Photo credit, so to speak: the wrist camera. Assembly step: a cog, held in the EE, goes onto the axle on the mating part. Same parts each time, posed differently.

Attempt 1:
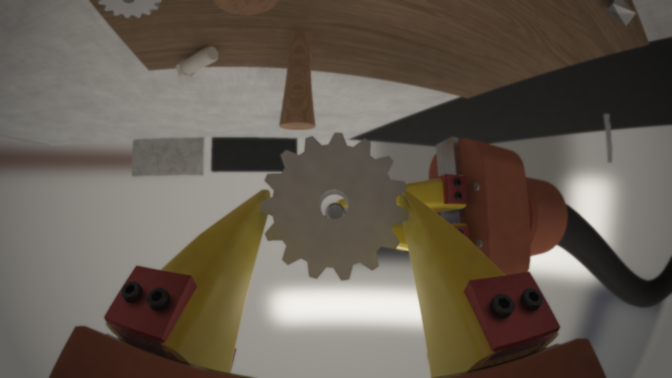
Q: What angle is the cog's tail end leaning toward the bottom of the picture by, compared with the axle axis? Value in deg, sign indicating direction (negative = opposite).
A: 0
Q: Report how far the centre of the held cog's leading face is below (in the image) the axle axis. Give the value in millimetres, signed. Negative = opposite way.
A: 0
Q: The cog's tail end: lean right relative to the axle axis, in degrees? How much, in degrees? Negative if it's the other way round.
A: 0
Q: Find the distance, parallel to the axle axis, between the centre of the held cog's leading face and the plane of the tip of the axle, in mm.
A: Can't tell exactly when looking along the axis: probably 7 to 20 mm. A look from the side would help.

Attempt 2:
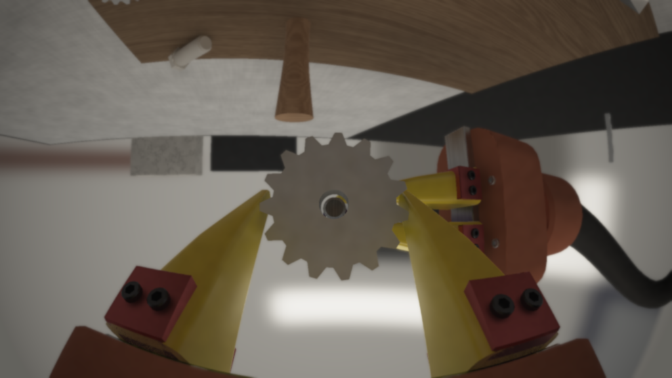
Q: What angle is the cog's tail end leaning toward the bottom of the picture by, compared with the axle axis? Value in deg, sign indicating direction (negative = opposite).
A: 0
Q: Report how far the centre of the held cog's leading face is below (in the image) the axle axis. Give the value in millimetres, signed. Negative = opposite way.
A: 0
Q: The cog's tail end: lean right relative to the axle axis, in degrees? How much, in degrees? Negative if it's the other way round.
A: 0
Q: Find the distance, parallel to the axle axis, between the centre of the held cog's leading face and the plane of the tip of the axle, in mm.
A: Can't tell exactly when looking along the axis: probably 0 to 2 mm. A look from the side would help.

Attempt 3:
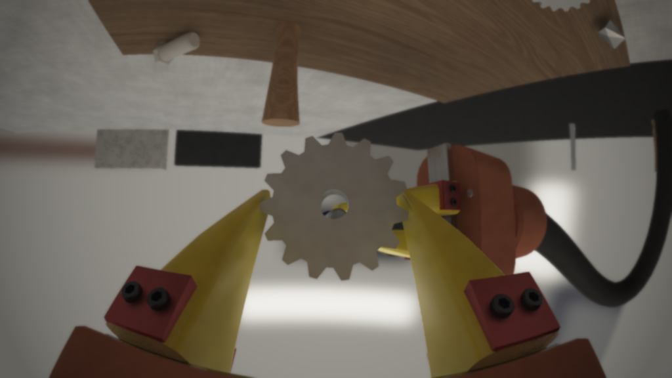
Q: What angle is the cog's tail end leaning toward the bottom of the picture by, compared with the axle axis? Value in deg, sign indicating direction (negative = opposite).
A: 0
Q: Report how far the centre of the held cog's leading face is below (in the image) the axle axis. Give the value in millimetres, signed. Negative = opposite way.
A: -3
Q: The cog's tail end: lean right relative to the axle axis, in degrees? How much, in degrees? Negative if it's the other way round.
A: -9
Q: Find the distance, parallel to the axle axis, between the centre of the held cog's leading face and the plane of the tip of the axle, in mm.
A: Can't tell exactly when looking along the axis: probably 0 to 12 mm. A look from the side would help.

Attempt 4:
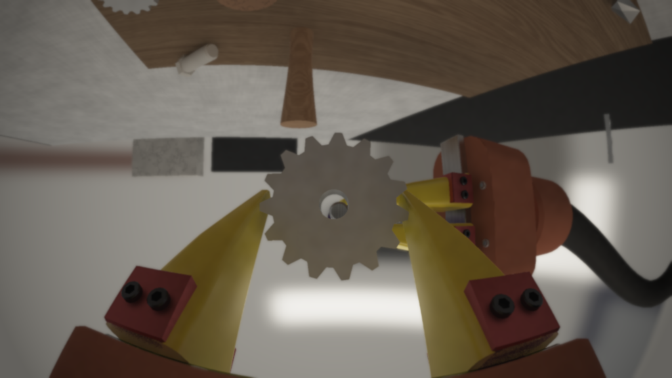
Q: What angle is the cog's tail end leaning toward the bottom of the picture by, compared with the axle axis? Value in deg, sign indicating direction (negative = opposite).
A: 0
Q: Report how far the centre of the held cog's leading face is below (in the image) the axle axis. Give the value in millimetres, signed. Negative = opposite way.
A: 0
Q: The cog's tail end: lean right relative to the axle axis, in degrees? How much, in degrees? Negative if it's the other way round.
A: 0
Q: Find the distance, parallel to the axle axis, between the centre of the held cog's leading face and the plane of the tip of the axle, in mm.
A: Can't tell exactly when looking along the axis: probably 3 to 15 mm. A look from the side would help.

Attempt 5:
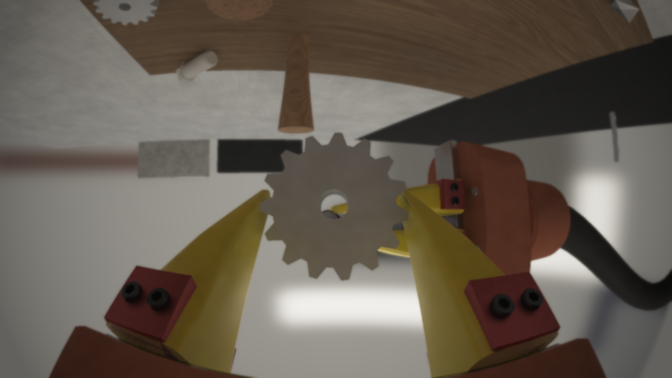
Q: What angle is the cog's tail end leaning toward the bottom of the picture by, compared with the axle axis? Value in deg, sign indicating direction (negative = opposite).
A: 0
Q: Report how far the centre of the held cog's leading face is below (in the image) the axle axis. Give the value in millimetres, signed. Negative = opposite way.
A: -3
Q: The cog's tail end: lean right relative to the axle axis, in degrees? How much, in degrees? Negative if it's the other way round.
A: 1
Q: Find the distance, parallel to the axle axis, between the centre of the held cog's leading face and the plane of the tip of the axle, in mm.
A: Can't tell exactly when looking along the axis: probably 6 to 20 mm. A look from the side would help.
